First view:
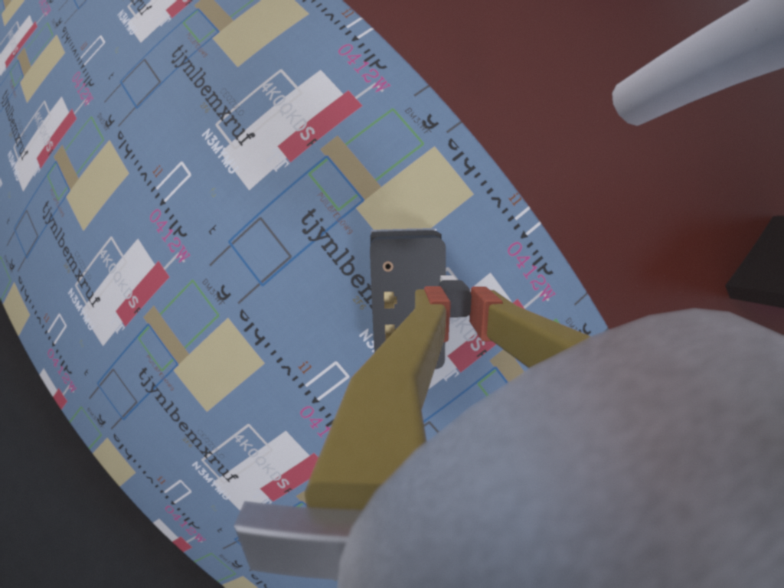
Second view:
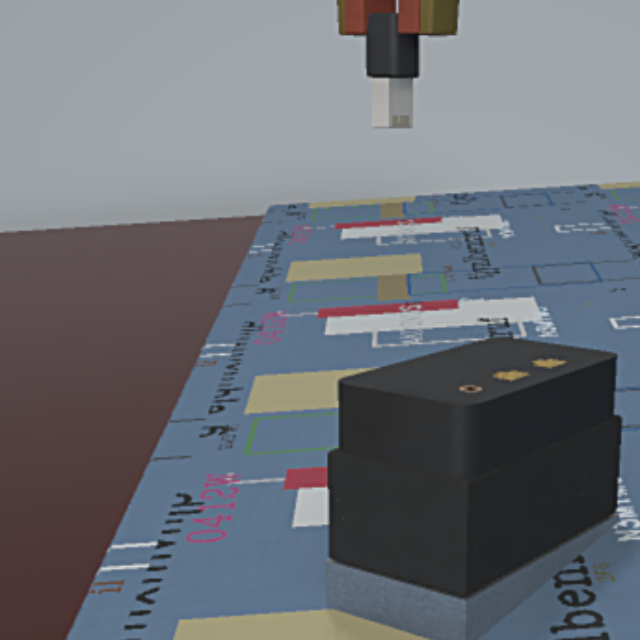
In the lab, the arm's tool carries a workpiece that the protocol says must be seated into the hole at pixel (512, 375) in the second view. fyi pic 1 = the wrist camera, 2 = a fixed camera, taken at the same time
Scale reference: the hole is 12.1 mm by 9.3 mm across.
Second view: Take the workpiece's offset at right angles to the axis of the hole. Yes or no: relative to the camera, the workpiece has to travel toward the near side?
No
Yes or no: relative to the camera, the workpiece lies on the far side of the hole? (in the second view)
No
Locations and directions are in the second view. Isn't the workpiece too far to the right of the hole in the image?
No
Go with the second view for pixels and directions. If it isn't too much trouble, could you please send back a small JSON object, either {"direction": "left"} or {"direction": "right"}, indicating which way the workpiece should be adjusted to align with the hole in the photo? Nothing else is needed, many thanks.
{"direction": "right"}
